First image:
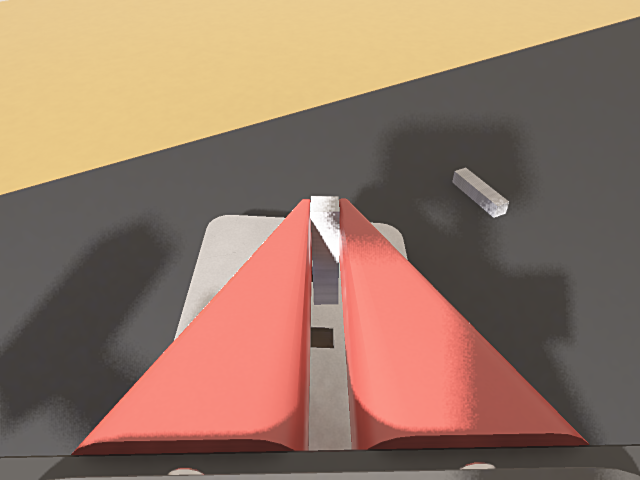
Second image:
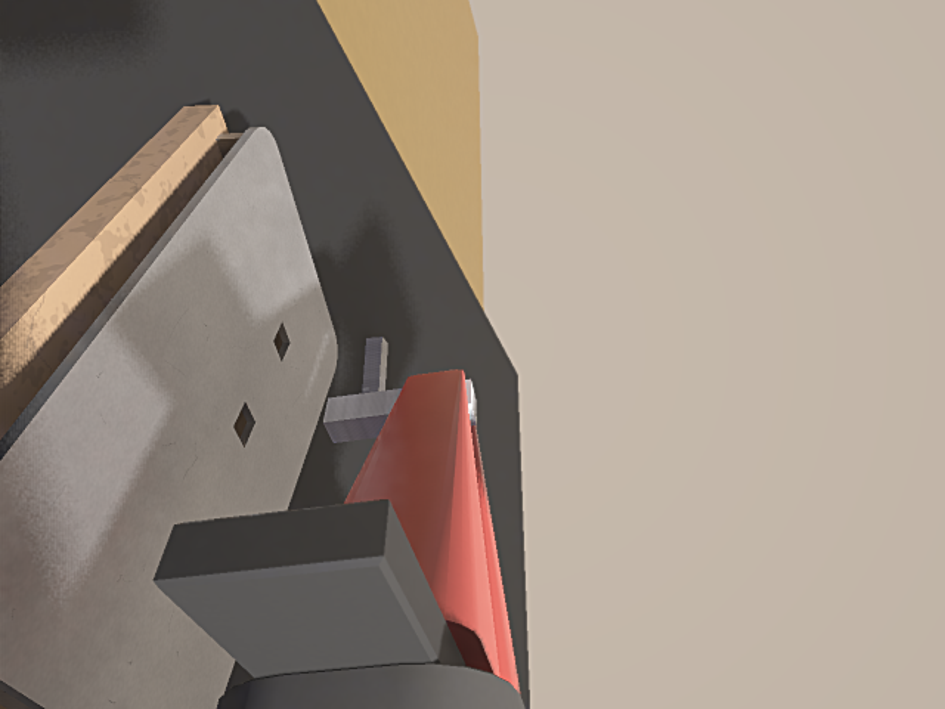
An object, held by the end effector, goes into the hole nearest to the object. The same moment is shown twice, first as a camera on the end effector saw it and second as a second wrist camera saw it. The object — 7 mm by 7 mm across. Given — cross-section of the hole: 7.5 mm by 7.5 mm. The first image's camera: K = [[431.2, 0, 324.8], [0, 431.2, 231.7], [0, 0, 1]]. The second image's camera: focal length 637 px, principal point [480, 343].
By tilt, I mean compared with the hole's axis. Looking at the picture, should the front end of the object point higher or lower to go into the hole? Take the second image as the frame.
higher
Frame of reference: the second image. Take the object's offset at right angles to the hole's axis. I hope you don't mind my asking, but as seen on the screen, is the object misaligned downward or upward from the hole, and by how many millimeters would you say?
Upward, 1 mm
